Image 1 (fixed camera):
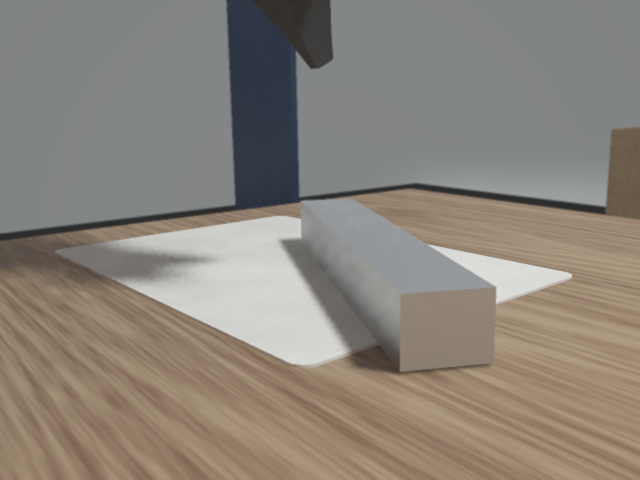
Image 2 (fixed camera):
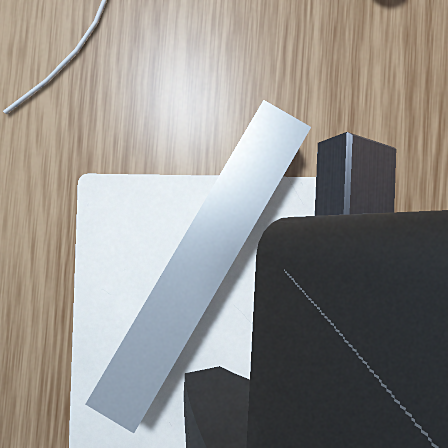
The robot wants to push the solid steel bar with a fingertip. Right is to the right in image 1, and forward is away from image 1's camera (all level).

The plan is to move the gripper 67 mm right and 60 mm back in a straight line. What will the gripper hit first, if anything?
Nothing
